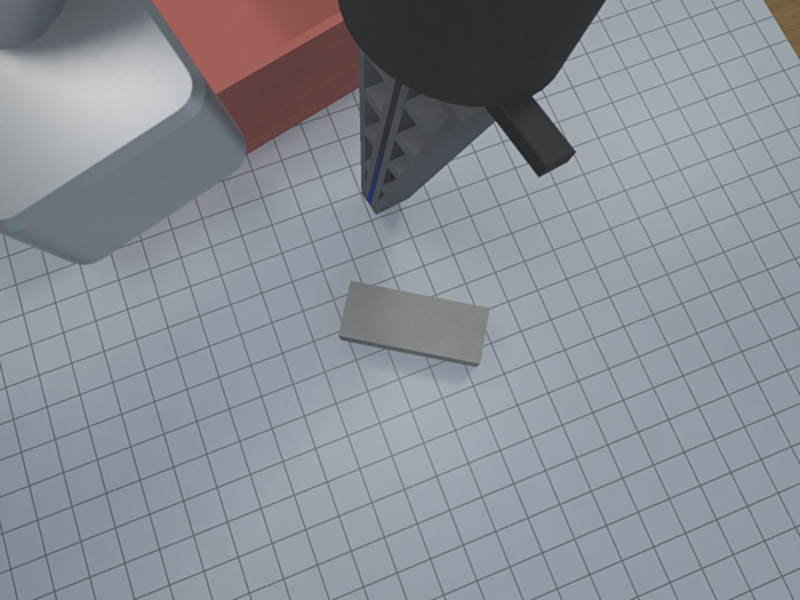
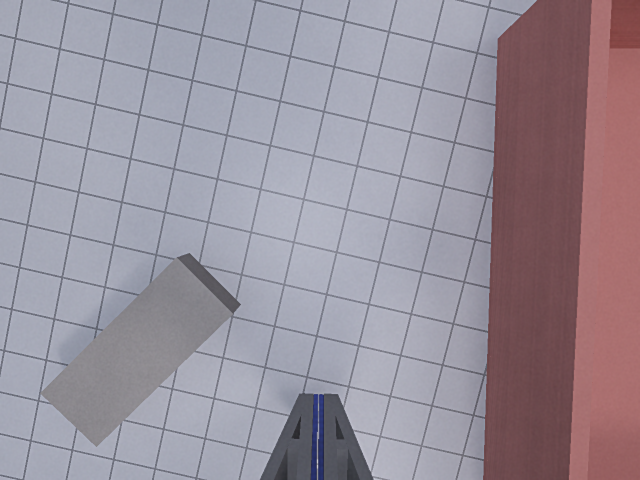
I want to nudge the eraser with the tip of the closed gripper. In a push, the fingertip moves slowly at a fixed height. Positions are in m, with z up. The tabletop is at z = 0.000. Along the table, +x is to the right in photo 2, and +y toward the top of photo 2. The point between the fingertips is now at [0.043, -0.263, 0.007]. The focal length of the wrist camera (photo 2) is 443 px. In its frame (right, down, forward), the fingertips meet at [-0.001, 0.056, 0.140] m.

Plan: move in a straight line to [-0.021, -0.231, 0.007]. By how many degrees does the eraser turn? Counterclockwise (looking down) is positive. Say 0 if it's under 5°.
41

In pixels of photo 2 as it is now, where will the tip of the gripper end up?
[114, 317]

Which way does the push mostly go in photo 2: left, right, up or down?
left

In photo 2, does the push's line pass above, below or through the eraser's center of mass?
Above it
